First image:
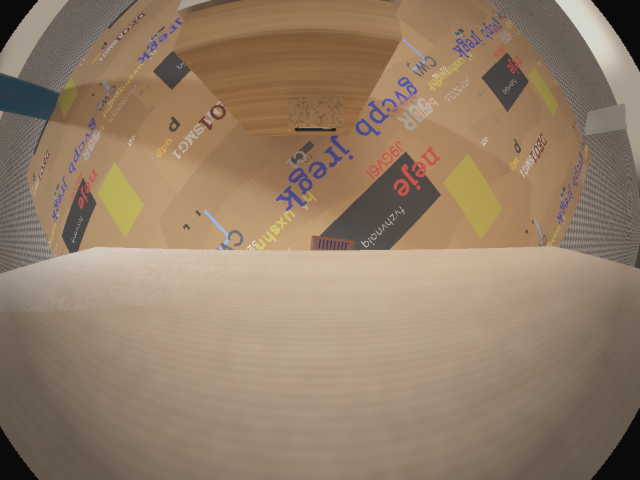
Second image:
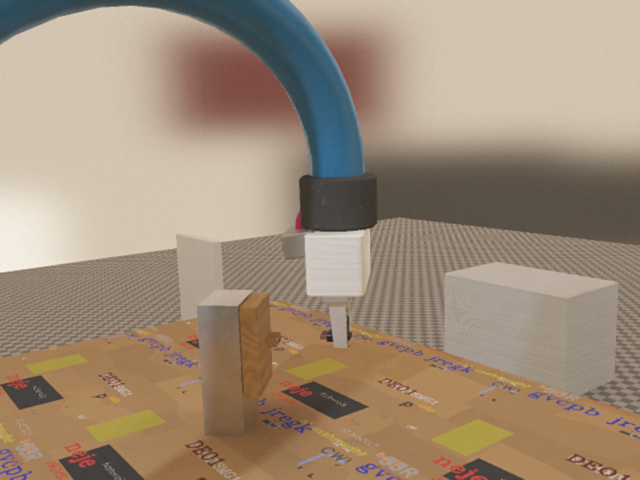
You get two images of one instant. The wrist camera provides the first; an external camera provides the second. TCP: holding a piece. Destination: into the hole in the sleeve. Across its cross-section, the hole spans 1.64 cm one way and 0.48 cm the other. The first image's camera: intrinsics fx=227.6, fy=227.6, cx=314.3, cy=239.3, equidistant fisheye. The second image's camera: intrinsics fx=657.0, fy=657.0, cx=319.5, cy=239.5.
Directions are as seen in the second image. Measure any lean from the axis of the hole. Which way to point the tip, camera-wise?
Toward the camera.
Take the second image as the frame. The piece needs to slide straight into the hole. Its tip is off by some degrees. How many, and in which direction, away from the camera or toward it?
7 degrees, away from the camera.
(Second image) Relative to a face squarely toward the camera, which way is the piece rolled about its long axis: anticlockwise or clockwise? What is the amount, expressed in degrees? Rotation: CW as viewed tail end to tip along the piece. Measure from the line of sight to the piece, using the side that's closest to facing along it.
Unclear from this view: probably between 7° anticlockwise and 36° anticlockwise. I'd look again from closer, or from another side.
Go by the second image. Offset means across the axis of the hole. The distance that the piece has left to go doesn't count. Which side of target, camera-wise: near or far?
Far.
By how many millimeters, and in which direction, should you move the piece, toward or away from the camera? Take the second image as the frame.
5.2 mm toward the camera
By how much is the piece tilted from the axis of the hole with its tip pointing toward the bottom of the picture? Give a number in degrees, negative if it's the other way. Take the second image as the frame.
-2
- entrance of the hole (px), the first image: x=315, y=129
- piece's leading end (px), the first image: x=333, y=238
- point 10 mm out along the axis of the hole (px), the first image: x=315, y=153
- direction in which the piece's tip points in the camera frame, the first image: [0.12, -0.98, -0.14]
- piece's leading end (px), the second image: x=321, y=334
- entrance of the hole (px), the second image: x=278, y=339
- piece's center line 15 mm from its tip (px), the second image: x=336, y=335
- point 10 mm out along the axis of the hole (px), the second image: x=288, y=339
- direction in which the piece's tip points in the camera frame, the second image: [-0.97, -0.01, 0.25]
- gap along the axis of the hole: 43.1 mm
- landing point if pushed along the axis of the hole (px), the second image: x=279, y=334
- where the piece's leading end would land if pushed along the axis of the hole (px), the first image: x=332, y=126
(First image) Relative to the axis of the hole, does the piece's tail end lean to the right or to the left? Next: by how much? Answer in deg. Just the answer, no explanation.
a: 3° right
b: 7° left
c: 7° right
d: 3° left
b
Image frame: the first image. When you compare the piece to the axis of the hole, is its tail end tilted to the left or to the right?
left
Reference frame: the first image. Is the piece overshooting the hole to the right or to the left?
right
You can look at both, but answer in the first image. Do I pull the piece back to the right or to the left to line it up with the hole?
left
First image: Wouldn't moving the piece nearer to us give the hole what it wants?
No
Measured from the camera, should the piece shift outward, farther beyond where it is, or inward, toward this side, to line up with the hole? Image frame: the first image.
Outward
